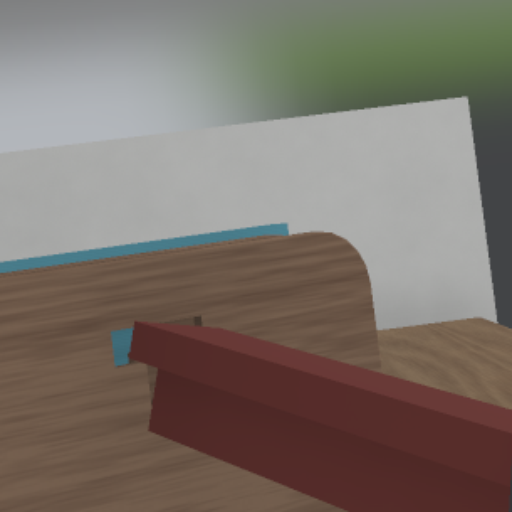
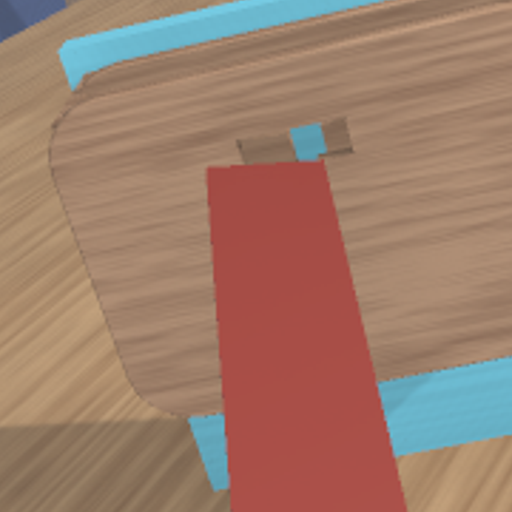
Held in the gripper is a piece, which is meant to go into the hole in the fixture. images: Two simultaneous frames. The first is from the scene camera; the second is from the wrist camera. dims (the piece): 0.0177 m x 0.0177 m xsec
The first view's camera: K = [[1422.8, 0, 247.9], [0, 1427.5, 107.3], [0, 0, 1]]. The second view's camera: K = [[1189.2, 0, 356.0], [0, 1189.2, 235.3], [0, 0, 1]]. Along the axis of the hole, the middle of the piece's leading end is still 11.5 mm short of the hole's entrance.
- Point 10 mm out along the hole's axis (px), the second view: (301, 204)
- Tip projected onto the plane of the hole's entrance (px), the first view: (135, 373)
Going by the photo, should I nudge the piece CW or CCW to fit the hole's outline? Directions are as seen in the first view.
Nudge it 13.1° CCW.
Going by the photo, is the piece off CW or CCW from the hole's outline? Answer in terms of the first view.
It's off 13.1° CW.
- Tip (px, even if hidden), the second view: (266, 209)
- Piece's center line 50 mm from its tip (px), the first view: (368, 445)
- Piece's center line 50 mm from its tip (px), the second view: (299, 430)
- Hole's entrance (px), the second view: (304, 179)
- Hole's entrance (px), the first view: (162, 374)
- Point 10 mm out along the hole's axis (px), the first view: (189, 377)
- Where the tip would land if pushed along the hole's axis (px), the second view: (271, 179)
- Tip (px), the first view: (165, 376)
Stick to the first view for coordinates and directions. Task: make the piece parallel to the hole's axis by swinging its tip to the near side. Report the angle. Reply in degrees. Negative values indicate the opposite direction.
-8.4
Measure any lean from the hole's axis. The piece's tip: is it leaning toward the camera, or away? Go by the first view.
toward
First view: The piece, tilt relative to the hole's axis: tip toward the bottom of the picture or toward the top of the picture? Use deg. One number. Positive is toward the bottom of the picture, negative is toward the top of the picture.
-7.6
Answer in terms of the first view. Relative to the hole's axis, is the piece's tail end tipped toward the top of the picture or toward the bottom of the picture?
Down
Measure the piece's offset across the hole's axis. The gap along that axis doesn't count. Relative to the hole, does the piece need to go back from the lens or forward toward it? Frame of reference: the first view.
Back from the lens, 5.4 mm.
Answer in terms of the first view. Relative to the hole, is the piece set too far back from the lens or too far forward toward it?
Too far forward toward the lens, 5.4 mm.
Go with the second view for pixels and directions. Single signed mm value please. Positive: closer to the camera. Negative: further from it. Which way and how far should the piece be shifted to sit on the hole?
0.8
